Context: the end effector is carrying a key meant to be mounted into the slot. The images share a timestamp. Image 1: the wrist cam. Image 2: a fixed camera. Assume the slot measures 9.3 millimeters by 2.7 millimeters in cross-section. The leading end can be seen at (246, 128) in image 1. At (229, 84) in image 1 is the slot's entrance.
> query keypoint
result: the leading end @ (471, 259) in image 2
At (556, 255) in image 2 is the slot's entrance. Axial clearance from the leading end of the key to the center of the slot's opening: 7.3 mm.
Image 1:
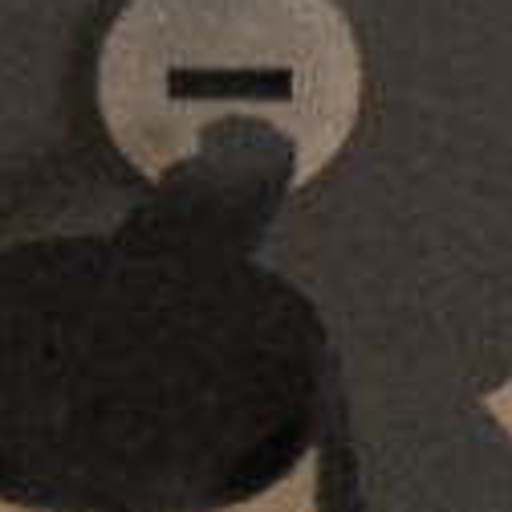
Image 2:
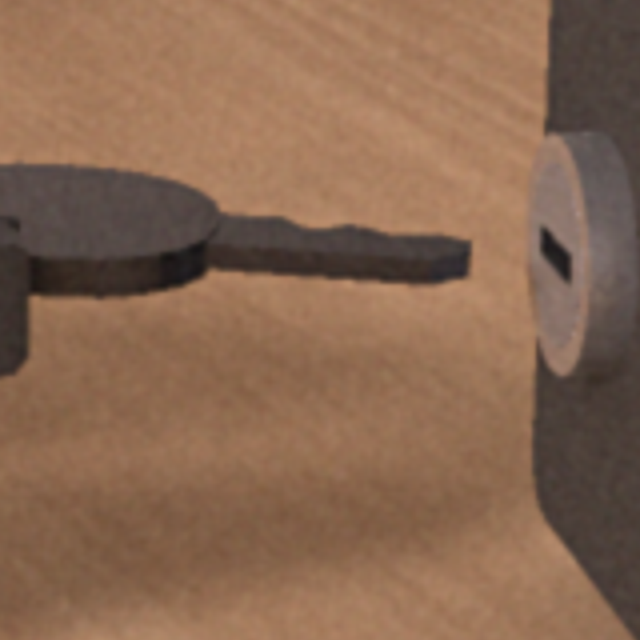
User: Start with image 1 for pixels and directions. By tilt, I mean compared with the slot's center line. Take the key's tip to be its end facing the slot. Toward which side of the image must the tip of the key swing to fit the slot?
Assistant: Left

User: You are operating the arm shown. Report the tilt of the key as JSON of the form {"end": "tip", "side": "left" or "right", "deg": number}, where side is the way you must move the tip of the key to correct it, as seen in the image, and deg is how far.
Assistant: {"end": "tip", "side": "left", "deg": 17}

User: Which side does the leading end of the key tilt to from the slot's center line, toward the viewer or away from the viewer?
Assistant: Away

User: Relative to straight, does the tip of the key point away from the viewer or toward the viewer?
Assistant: away

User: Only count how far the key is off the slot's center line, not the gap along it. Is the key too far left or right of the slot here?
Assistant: right
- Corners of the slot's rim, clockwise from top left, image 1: (165, 66), (292, 67), (292, 101), (165, 100)
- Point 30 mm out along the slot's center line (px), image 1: (250, 306)
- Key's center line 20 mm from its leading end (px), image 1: (170, 264)
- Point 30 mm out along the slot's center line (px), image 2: (187, 270)
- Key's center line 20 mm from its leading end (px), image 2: (220, 240)
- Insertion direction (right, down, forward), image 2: [0.96, -0.07, 0.28]
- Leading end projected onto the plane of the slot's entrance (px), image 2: (559, 255)
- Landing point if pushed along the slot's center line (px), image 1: (241, 81)

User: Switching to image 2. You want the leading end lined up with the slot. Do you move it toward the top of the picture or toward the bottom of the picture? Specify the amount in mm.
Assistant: 0.1 mm up

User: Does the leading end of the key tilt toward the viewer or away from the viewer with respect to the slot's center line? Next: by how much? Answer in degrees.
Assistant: 16° toward

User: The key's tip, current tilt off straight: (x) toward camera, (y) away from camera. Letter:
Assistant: x
